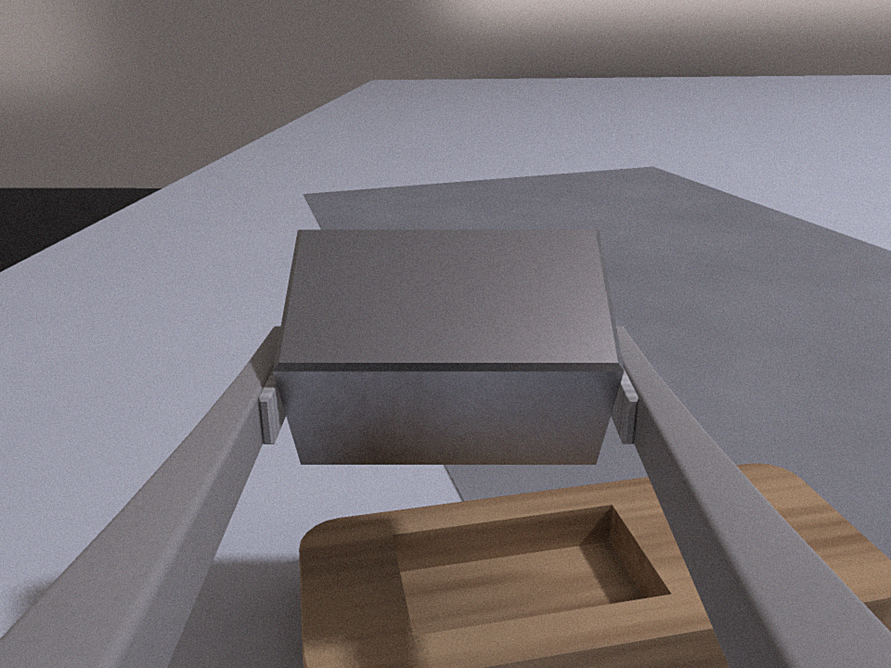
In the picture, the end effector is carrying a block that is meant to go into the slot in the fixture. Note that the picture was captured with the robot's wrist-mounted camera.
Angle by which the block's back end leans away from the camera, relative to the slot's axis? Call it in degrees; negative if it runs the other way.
-28

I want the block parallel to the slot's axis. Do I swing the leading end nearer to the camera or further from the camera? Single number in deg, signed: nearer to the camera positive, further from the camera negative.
+28

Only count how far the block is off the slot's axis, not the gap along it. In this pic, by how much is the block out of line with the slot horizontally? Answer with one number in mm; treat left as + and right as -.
+13.2 mm

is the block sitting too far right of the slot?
no

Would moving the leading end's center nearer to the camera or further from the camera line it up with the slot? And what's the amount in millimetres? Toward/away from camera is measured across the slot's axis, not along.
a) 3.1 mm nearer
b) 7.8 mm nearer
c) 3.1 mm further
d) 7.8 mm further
c

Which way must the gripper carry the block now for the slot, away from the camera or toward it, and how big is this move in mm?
Away from the camera, 3.1 mm.

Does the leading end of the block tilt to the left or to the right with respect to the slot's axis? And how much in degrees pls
2 degrees left

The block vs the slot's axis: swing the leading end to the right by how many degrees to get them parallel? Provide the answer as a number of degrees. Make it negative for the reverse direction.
+2

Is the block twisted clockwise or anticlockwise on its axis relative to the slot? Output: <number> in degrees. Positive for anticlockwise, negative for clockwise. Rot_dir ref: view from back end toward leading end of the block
-11

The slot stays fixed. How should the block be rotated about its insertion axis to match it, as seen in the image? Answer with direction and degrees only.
counterclockwise 11 degrees
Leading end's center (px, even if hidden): (448, 396)
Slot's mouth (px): (524, 562)
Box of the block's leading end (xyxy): [307, 338, 589, 462]
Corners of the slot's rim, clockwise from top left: (392, 534), (612, 504), (671, 594), (413, 635)
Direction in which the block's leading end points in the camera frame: [0.00, 0.62, 0.78]
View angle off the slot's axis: 50 degrees
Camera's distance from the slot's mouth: 14.9 cm
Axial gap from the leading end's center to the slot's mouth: 36.2 mm
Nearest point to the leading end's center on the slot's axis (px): (528, 388)
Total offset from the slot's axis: 13.6 mm
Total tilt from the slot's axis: 28 degrees
